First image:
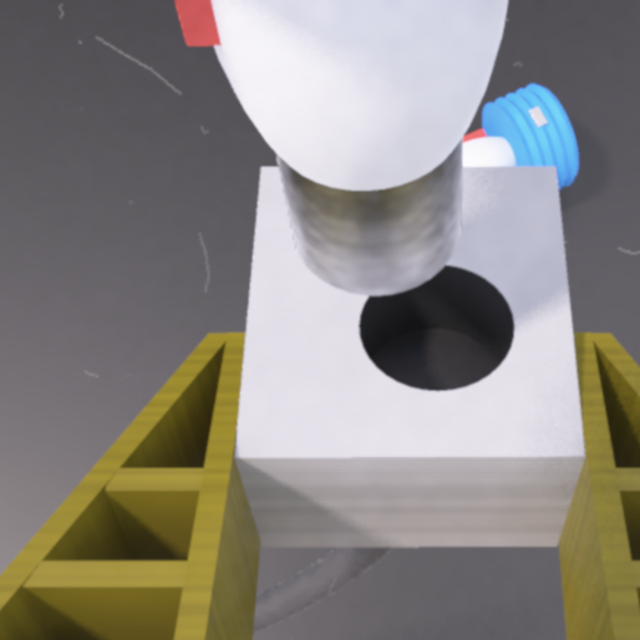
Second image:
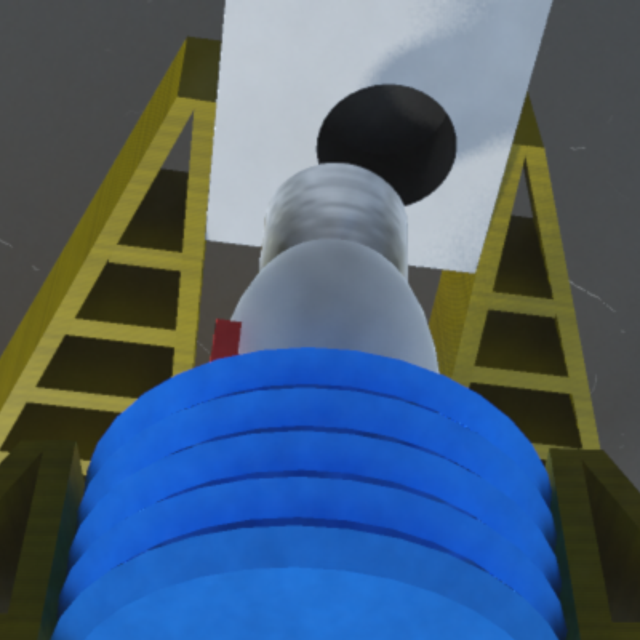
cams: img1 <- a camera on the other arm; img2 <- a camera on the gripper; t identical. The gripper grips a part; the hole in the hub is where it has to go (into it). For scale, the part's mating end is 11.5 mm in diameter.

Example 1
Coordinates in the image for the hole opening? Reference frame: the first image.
(436, 325)
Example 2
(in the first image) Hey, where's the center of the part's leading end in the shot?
(377, 231)
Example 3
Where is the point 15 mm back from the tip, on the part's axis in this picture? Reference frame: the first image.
(361, 50)
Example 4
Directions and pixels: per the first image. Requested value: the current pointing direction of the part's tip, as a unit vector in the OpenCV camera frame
[0.03, 0.48, 0.87]
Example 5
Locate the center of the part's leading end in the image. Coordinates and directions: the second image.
(336, 222)
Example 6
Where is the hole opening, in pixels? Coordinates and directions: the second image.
(386, 149)
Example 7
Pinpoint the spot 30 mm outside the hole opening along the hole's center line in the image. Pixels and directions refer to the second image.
(396, 384)
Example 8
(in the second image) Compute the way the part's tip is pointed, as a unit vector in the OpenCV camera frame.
[0.04, -0.77, 0.64]
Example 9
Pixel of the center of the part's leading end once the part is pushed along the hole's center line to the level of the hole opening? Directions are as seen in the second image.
(336, 145)
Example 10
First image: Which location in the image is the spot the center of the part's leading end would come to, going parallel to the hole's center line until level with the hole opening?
(381, 328)
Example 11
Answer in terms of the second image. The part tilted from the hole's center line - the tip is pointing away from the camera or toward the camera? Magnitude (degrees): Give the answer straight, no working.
0°
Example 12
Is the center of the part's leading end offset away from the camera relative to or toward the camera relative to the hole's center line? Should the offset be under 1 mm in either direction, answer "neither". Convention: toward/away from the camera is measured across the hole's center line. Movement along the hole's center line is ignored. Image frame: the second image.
neither
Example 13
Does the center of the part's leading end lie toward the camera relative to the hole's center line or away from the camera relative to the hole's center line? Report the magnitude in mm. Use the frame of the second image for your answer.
toward, 0.5 mm
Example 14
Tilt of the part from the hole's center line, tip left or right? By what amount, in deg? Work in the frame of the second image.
right, 2°
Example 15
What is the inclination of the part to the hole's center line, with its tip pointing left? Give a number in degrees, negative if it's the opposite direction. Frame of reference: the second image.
-2
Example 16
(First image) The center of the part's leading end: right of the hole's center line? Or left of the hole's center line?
left
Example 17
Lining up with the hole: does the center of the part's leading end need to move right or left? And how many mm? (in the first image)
right, 4.3 mm
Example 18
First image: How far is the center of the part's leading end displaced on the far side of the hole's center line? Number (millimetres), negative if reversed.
-0.3
